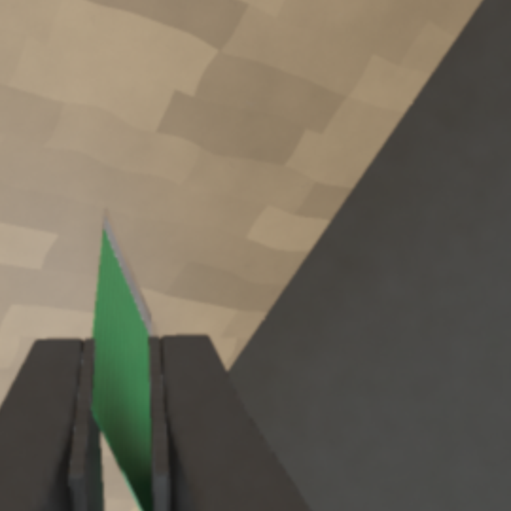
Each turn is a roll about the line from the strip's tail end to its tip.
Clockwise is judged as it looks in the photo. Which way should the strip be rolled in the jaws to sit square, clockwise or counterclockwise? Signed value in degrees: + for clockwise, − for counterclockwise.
20
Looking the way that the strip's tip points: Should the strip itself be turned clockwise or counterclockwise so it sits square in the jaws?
clockwise
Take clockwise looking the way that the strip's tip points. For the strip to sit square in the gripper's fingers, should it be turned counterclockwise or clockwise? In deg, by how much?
20° clockwise
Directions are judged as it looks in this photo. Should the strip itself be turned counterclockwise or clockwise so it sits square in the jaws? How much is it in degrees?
20° clockwise
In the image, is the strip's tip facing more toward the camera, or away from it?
away
